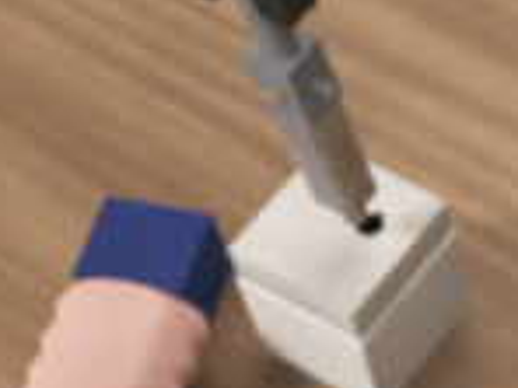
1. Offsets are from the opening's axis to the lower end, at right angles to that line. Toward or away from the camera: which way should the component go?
Away from the camera
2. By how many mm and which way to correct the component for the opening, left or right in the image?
1.6 mm right
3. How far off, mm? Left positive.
1.6 mm
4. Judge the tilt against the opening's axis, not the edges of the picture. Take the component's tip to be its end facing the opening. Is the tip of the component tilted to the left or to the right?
The tip is tilted to the right.
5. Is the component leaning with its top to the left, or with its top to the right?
Top to the left
